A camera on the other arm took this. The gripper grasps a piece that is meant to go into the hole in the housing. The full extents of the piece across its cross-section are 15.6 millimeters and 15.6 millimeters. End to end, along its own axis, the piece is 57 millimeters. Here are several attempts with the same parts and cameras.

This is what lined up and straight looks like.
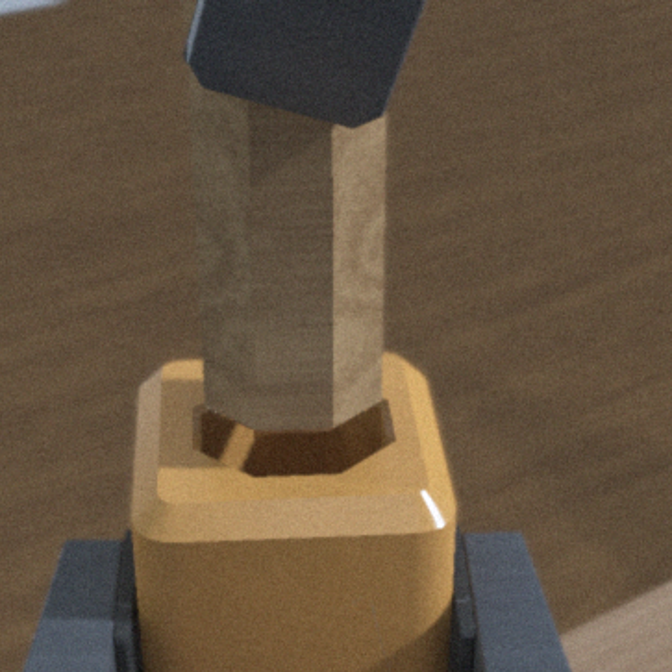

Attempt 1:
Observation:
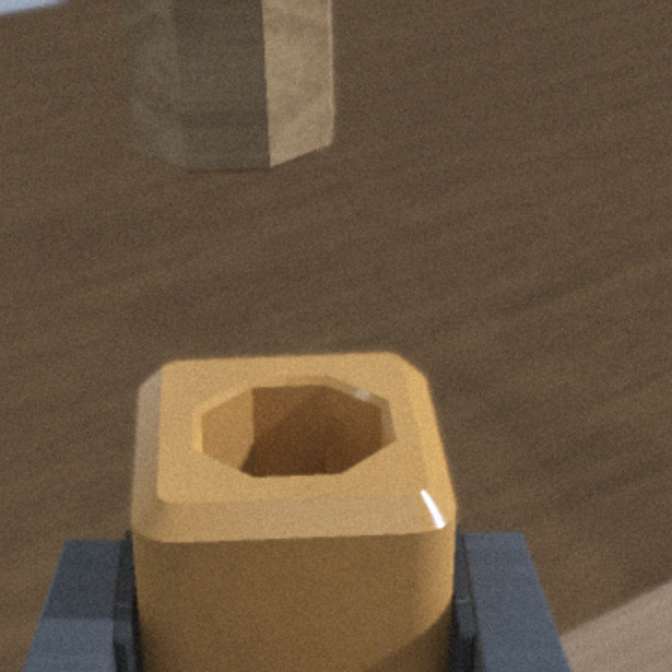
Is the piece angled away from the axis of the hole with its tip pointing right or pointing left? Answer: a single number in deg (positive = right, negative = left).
1

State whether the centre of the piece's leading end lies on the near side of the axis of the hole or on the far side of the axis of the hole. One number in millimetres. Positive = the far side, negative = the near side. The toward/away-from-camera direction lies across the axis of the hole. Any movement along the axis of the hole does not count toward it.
-2

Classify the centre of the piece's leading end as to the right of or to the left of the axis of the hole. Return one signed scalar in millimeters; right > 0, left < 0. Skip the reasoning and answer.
-4

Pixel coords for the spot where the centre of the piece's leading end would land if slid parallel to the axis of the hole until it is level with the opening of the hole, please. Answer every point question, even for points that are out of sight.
(247, 437)
